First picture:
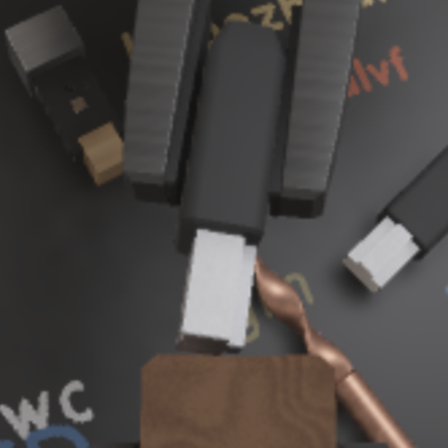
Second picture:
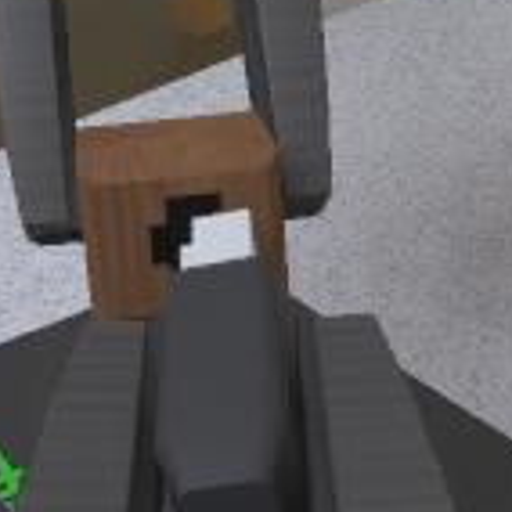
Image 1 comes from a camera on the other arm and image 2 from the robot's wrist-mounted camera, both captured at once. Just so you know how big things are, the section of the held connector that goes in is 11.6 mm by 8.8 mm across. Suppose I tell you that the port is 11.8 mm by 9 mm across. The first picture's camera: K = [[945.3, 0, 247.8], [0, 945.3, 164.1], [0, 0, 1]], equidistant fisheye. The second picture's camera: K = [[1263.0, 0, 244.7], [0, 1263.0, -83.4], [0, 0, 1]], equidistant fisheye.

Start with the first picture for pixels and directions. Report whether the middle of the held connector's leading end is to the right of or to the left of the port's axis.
left
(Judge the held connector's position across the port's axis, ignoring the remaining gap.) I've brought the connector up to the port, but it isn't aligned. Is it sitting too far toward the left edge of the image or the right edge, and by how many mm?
The left edge, 4 mm
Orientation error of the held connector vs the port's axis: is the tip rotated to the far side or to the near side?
near side
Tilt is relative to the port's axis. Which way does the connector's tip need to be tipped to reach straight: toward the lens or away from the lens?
Away from the lens, by 10°.
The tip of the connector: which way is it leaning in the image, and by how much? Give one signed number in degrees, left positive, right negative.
7°
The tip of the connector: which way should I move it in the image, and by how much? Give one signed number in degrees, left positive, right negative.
-7°
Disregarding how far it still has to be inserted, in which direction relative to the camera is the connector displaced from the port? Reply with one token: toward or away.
away
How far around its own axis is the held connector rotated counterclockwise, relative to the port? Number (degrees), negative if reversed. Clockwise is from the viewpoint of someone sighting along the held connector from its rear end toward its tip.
+8
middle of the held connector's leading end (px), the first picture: (202, 345)
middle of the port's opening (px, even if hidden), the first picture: (229, 358)
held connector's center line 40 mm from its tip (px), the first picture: (238, 92)
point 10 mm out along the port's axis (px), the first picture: (229, 286)
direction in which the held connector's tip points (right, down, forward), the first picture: [-0.12, 0.91, -0.41]
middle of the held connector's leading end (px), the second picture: (231, 254)
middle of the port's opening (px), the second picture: (196, 241)
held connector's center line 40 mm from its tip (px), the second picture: (234, 463)
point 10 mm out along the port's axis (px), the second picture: (205, 268)
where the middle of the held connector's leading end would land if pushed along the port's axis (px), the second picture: (229, 249)
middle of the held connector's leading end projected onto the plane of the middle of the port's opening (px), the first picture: (202, 358)
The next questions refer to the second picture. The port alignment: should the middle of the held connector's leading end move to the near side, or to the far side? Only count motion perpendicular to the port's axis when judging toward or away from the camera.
near side
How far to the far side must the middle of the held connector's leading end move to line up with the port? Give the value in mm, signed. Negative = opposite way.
-2
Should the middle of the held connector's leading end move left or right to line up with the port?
left
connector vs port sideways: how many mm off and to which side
3 mm, right
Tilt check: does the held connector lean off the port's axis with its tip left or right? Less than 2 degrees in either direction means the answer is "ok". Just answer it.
right
